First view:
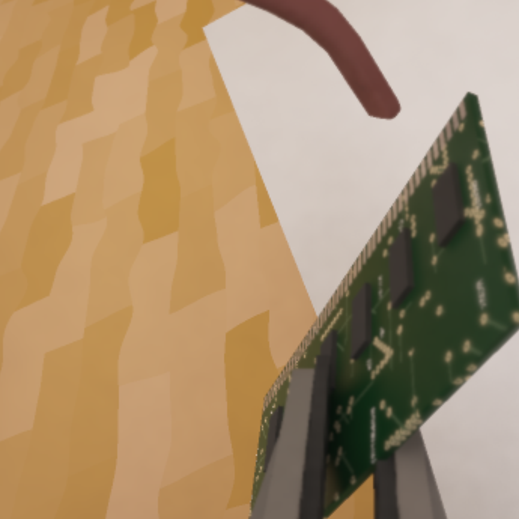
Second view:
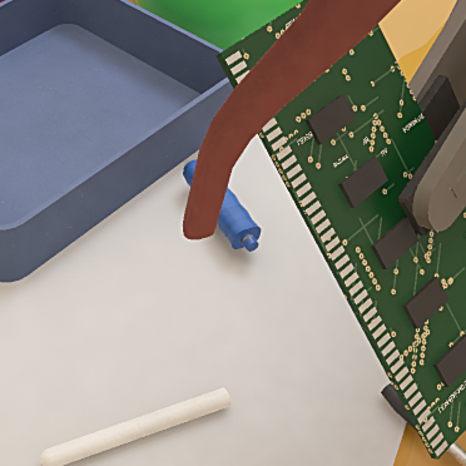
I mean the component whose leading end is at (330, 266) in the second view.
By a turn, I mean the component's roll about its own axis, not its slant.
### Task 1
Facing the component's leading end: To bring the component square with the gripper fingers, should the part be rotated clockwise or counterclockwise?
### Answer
Clockwise
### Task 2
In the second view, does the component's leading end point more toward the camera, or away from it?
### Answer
Toward
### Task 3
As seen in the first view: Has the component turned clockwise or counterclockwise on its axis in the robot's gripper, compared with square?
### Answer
Clockwise
